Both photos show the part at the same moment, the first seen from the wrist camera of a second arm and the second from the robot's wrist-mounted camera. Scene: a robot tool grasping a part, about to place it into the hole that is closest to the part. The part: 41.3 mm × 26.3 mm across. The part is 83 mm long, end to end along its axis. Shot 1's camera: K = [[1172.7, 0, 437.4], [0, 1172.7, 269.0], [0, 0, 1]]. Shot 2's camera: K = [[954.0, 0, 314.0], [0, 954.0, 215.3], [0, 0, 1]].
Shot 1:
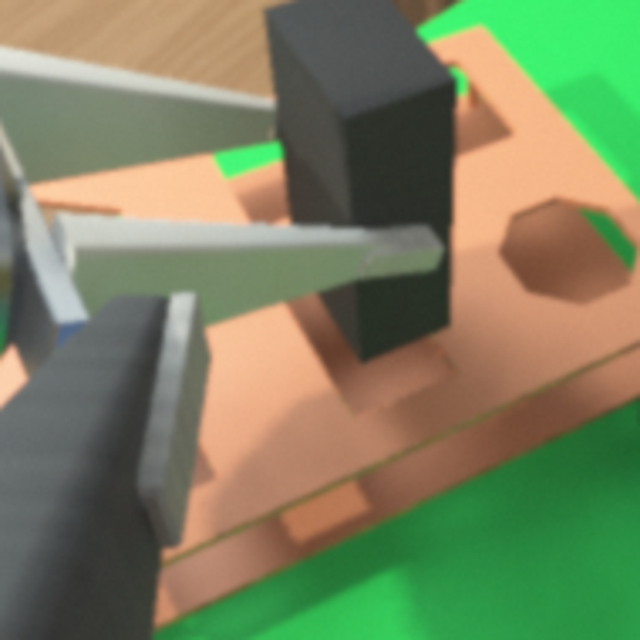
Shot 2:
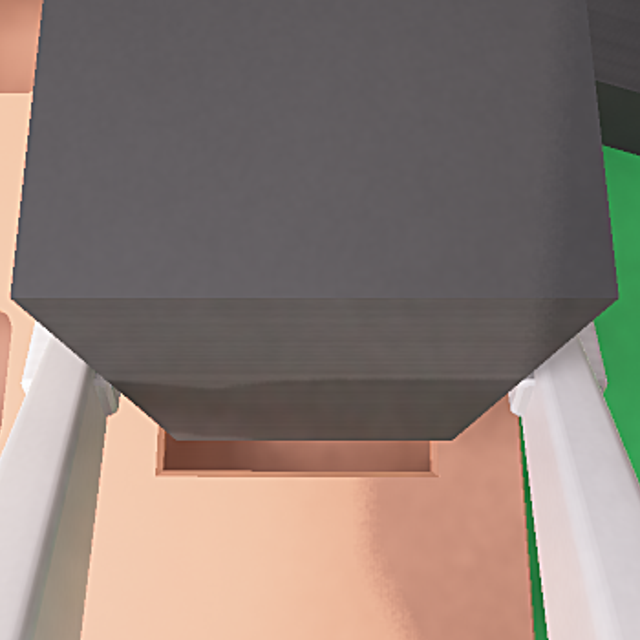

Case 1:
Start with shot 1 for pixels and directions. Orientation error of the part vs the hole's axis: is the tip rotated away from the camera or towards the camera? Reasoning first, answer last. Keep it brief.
If it were straight, the part would be seen about 39° from end-on
It's seen about 40° from end-on
Its back end leans 40 - 39 = 1° away from the camera, so its tip points towards the camera
So: towards
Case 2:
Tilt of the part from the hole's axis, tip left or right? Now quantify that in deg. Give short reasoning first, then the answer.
Tip at [370, 292]
50 mm back along its center line: [363, 155]
If it were straight, that would be at [365, 159]
The difference has a component of 2.1 px left
At about 4.25 px/mm, that's 2.1 / 4.25 = 0.5 mm
Its back end leans asin(0.5 / 50) = 1° that way, so its tip points right
So: 1 deg right
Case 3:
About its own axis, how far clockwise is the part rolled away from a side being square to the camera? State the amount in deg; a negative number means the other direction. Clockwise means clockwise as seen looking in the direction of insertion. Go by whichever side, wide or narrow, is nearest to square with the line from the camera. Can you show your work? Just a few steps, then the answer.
Across its tip, its midline runs from [326, 310] to [413, 274]
Square to the camera, that would run from [321, 294] to [419, 289]
So it's rolled about 24° counterclockwise
So: -24
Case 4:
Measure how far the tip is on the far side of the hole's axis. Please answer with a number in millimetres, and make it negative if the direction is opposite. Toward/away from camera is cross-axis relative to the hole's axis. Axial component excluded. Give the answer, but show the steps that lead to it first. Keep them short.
Tip at [370, 292], hole at [367, 333]
Gap along the axis ≈ 21.1 mm
Pushed straight in, it lands at [372, 338]
Its miss has a component of 5.3 px towards the camera
Scale that way ≈ 2.85 px/mm
Offset = 5.3 / 2.85 = 1.9 mm
So: -1.9
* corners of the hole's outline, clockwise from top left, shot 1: [284, 297], [379, 259], [455, 371], [354, 416]
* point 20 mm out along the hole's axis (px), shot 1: [366, 289]
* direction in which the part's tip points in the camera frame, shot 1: [-0.01, 0.66, 0.75]
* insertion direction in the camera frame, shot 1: [-0.02, 0.64, 0.77]
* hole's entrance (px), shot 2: [298, 379]
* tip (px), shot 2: [314, 353]
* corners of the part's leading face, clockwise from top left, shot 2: [184, 271], [444, 271], [452, 440], [176, 440]
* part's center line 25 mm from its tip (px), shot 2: [314, 314]
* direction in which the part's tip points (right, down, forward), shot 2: [0.00, 0.34, 0.94]
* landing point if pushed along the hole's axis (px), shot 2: [311, 377]
